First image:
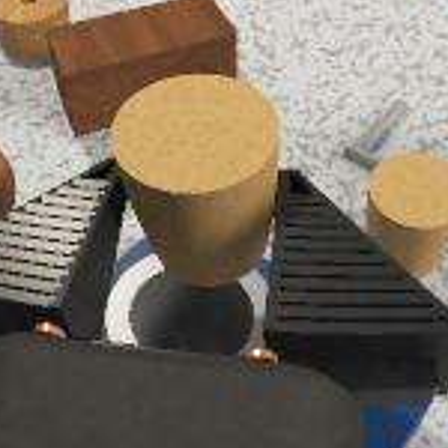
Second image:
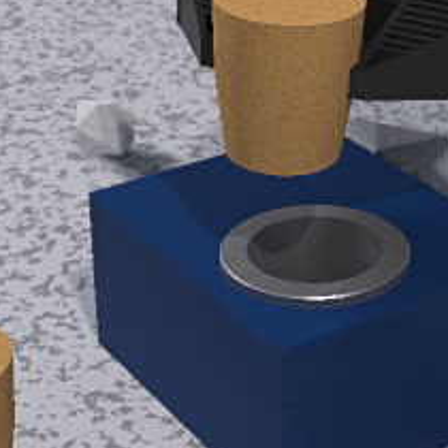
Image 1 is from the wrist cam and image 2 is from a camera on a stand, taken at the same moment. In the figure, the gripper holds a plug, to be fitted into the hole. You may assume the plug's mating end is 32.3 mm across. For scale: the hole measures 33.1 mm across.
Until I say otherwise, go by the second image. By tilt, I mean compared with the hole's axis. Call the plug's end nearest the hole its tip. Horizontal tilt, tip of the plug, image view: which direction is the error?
Left
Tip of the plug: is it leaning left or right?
Left.
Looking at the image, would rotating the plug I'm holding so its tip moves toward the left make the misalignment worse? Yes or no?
Yes
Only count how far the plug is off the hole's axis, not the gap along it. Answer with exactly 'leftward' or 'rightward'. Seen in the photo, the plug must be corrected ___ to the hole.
rightward
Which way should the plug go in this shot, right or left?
It should go right.
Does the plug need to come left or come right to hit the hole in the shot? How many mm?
Right, 7.5 mm
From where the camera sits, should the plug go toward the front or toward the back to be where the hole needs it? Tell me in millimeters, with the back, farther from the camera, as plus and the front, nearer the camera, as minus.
+3.0 mm
